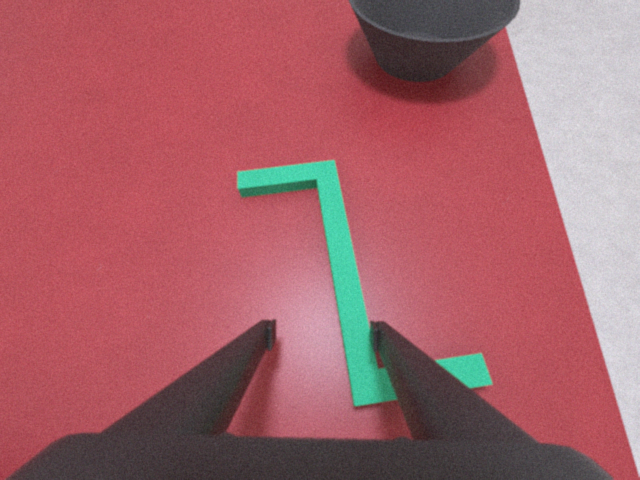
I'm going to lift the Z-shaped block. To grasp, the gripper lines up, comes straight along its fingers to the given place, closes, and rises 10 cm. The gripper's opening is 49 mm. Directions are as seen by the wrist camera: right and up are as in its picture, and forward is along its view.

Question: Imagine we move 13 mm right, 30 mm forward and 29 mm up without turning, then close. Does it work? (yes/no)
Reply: yes

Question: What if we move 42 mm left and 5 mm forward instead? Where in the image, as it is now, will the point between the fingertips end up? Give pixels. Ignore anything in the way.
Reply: [245, 327]
